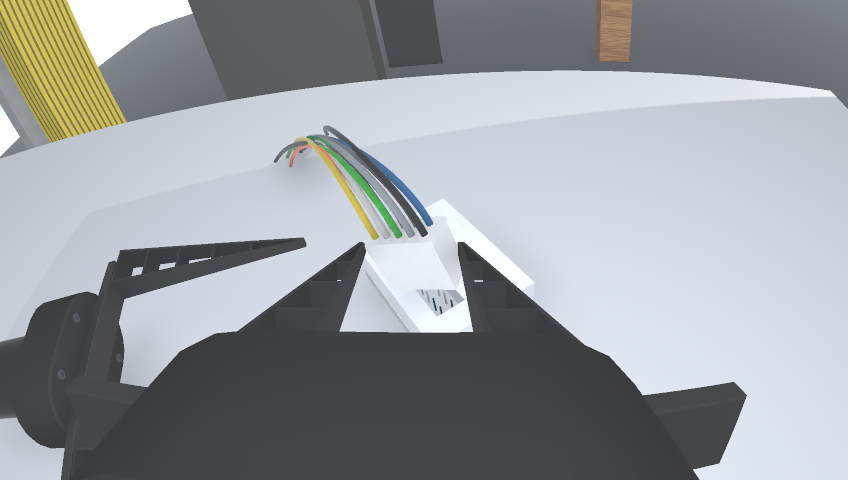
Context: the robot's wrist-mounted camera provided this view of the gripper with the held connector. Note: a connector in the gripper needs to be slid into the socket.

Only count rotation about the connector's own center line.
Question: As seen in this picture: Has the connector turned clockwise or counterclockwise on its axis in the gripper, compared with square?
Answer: Clockwise
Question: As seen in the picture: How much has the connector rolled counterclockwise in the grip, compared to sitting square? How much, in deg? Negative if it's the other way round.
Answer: -23
